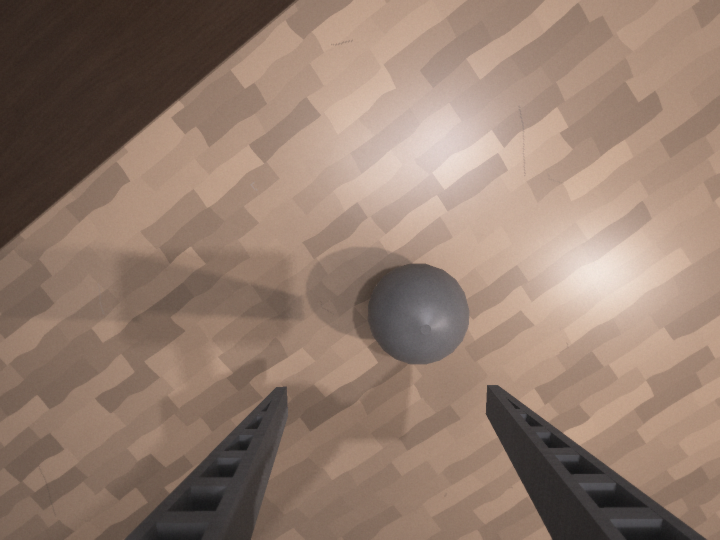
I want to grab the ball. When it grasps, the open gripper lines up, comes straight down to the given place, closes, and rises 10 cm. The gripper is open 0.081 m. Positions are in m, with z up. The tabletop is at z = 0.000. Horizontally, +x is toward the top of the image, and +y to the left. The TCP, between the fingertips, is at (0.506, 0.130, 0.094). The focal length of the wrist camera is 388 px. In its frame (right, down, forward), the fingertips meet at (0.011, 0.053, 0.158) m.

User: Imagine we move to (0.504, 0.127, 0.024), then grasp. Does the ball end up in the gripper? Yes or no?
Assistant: No
